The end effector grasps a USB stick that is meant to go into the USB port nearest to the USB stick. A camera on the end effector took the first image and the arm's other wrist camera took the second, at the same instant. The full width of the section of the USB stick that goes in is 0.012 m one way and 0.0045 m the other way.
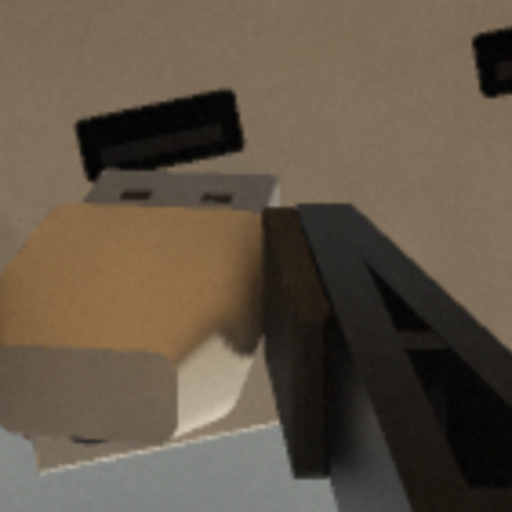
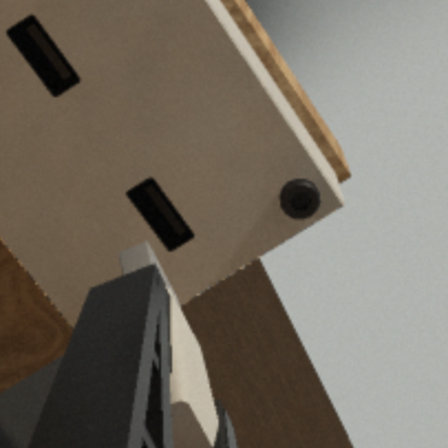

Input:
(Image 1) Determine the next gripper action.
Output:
Tilt the USB stick's tail end 12 degrees right and 3 degrees toward the top of the picture, pivoting on its tip. Turn it 11 degrees counterclockwise, as seen from its tail end. Shift the USB stick 1 mm left and 1 mm toward the bottom of the picture. Then push it straight in.
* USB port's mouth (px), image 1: (159, 135)
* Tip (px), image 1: (191, 203)
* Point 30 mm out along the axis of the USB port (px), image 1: (175, 240)
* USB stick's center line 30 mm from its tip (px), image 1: (98, 367)
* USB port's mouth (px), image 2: (160, 214)
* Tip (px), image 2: (148, 276)
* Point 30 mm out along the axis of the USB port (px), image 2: (160, 295)
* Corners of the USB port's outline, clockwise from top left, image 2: (124, 192), (151, 175), (196, 236), (169, 253)
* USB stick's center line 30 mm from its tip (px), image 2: (177, 414)
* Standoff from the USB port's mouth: 25 mm
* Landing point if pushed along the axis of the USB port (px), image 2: (150, 210)
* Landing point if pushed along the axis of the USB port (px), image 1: (176, 120)
